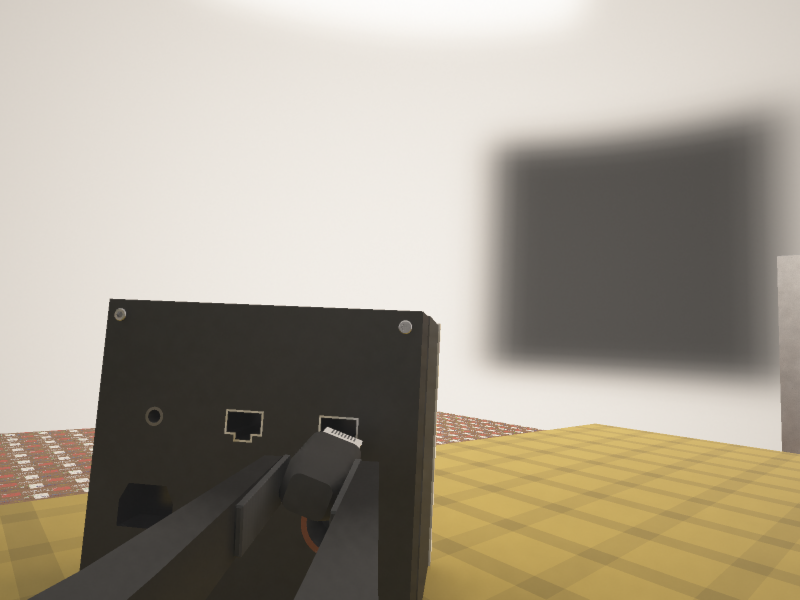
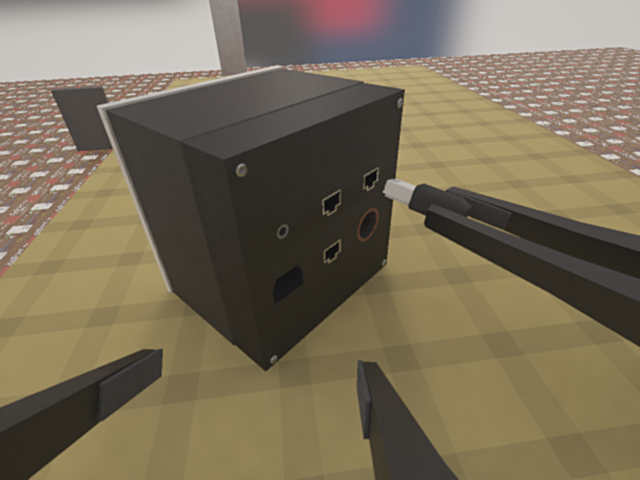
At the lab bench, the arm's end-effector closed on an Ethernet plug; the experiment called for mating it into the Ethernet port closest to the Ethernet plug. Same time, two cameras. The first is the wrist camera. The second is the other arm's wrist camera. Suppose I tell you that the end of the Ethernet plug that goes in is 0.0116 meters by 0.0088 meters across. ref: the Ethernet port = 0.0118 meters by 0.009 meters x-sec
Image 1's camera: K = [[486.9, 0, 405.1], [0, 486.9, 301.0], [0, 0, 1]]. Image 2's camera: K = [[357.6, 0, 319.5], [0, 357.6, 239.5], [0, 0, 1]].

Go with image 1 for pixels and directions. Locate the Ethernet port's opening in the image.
[338, 429]

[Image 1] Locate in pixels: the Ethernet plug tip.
[341, 443]

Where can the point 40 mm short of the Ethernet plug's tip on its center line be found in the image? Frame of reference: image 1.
[308, 494]

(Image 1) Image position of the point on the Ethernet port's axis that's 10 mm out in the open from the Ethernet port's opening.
[329, 434]

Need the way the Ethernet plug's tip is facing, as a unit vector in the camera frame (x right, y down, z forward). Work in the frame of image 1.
[0.05, 0.01, 1.00]

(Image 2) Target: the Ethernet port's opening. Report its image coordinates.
[371, 178]

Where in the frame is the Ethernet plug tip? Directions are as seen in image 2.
[389, 185]

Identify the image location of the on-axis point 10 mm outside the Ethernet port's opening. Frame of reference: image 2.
[387, 183]

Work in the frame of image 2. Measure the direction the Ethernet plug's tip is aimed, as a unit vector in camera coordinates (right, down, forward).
[-0.79, -0.41, 0.45]

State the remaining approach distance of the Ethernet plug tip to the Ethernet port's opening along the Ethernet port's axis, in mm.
9.5 mm

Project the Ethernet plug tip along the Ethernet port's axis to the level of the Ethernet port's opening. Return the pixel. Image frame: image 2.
[374, 180]

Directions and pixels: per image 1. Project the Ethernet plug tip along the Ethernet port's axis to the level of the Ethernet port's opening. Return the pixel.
[348, 438]

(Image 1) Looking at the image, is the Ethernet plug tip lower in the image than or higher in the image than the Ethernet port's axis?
lower

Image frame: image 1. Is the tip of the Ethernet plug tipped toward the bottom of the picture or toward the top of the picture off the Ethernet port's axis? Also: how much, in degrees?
up, 5 degrees

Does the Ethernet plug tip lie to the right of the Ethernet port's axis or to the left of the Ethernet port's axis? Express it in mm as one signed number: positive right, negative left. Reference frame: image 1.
3.4

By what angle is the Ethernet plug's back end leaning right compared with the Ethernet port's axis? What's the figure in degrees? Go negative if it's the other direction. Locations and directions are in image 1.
4

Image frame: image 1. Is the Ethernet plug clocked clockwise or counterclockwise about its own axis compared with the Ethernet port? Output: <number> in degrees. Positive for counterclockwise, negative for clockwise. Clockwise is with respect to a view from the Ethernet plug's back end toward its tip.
-19
